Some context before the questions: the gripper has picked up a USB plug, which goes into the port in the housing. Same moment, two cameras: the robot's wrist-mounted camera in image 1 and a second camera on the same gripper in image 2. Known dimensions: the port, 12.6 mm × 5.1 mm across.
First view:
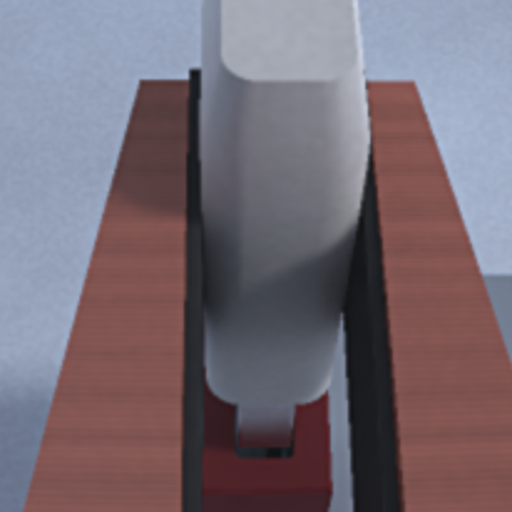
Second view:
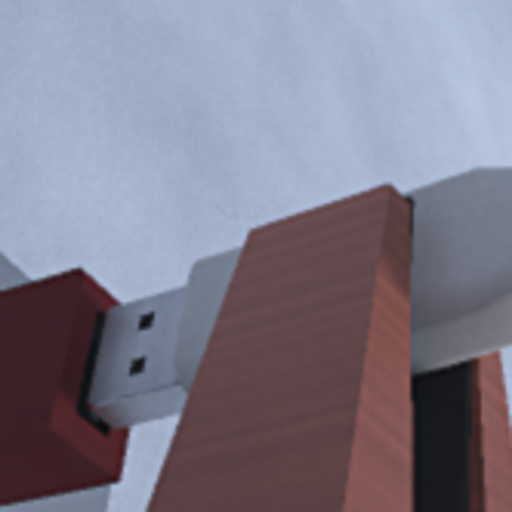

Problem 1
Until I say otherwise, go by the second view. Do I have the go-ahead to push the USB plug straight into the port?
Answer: Yes. It's lined up and straight, so slide it straight in.
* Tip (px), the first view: (263, 384)
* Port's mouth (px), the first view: (264, 391)
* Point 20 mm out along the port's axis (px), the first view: (272, 274)
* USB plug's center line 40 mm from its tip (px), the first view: (281, 93)
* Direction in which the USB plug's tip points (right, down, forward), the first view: [0.00, 0.59, 0.81]
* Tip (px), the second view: (110, 368)
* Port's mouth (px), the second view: (102, 372)
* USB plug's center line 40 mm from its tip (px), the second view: (474, 262)
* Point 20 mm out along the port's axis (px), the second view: (271, 326)
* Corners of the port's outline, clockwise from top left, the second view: (97, 307), (129, 335), (108, 439), (74, 412)
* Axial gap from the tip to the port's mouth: 1.0 mm
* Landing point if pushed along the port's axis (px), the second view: (102, 370)
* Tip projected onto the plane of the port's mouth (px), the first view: (262, 390)
